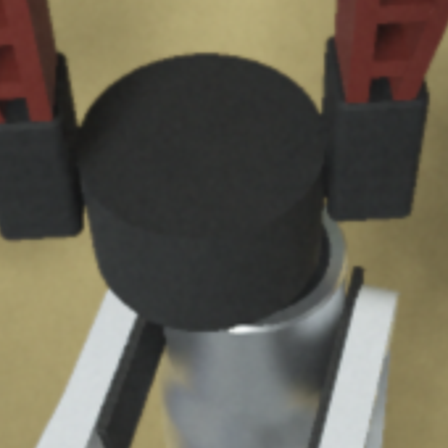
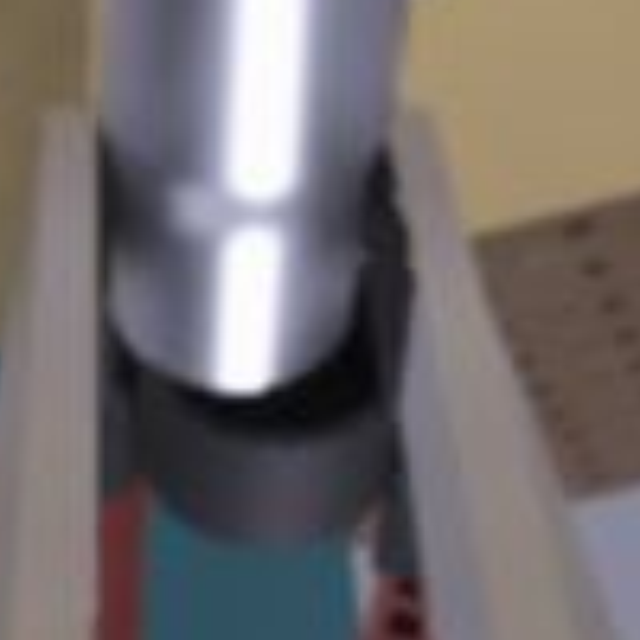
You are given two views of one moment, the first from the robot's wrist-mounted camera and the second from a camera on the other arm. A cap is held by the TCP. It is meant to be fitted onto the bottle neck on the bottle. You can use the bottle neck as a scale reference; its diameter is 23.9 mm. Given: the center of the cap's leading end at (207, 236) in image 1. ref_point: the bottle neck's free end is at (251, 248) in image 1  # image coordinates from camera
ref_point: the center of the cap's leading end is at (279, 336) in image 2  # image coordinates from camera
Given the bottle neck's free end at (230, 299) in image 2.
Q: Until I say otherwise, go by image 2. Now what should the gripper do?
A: Move the cap 5.1 mm to the left and 1.5 mm away from the viewer. Then slide it straight on.
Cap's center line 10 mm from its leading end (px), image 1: (203, 183)
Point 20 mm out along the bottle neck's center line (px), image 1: (248, 138)
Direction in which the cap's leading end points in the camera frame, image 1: [0.05, 0.69, 0.72]
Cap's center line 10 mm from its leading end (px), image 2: (272, 400)
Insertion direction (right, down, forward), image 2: [-0.04, -0.77, -0.64]
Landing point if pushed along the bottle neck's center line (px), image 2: (281, 314)
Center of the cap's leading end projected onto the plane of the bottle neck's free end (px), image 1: (208, 252)

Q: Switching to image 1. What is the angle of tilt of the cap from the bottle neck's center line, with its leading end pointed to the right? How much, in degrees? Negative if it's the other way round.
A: 0

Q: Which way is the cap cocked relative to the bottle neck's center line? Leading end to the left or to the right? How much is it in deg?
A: 0°
